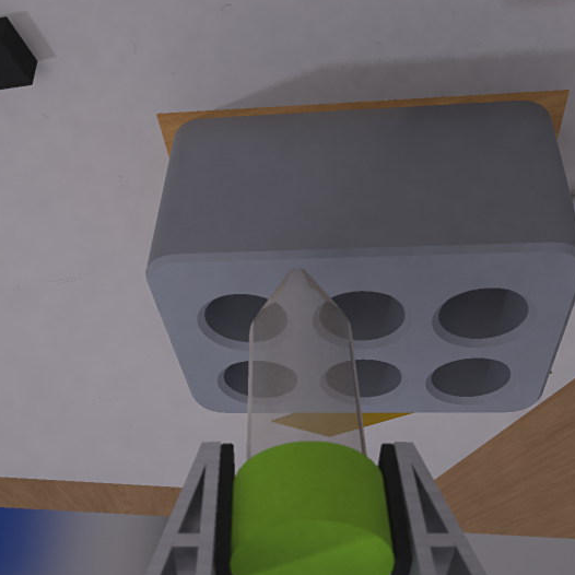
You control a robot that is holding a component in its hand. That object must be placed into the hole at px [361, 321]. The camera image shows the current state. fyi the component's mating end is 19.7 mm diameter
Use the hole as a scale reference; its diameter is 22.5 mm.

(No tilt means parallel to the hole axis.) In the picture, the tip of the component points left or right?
left

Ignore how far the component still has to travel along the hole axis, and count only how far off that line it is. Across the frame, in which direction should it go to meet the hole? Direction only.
right

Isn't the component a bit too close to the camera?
Yes

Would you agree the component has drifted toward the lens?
Yes

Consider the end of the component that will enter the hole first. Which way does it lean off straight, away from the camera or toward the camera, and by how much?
Away from the camera, 11°

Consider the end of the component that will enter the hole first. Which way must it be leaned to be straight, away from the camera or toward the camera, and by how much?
Toward the camera, 11°

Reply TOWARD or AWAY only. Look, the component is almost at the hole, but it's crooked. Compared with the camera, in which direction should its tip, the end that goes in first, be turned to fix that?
TOWARD
